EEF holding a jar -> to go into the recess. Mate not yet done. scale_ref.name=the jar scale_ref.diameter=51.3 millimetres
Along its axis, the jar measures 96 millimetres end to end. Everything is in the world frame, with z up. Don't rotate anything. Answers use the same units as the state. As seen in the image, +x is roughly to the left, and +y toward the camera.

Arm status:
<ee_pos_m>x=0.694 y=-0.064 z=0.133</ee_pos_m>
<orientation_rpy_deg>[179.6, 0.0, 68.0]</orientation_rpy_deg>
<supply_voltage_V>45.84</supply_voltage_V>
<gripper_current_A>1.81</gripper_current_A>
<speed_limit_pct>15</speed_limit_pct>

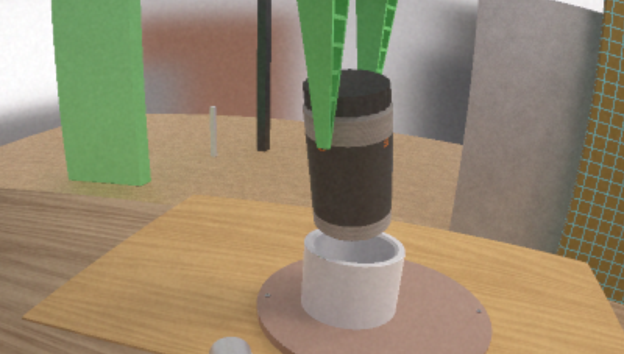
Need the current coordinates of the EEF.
x=0.694 y=-0.064 z=0.133

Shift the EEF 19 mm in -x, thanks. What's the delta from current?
x=-0.019 y=0.000 z=0.000
